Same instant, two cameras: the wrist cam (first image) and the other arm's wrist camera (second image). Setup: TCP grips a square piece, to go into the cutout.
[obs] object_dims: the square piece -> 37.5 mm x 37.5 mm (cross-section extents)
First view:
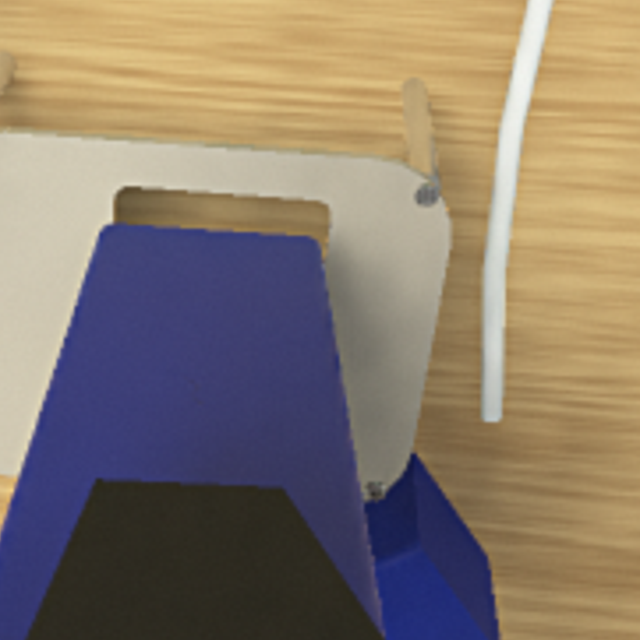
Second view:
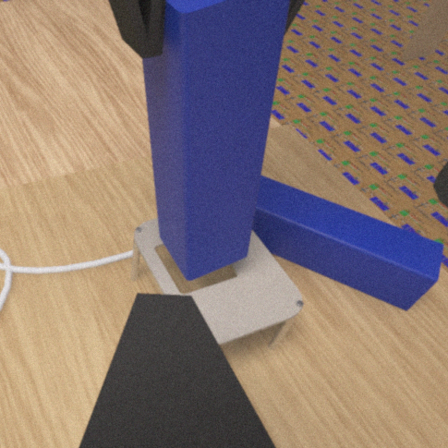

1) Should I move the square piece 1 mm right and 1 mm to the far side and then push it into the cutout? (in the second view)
Not yet. That move goes the wrong way. Tilt the square piece's back end 9 degrees right and 5 degrees to the far side, pivoting on its tip. Shift the square piece 1 mm left and 1 mm to the far side. Then push it straight in.
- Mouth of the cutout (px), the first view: (214,290)
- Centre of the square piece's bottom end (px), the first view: (201,334)
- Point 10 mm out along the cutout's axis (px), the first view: (211,316)
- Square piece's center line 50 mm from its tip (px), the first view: (192,452)
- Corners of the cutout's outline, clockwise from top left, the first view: (114,185), (333,201), (308,388), (107,370)
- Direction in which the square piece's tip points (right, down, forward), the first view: [0.11, -0.43, 0.89]
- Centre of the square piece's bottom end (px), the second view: (202,244)
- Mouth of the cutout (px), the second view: (195,261)
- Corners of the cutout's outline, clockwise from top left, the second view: (152,246), (208,230), (239,276), (181,295)
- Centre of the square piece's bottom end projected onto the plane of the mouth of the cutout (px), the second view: (197,262)
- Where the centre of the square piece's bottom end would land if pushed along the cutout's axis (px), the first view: (207,293)
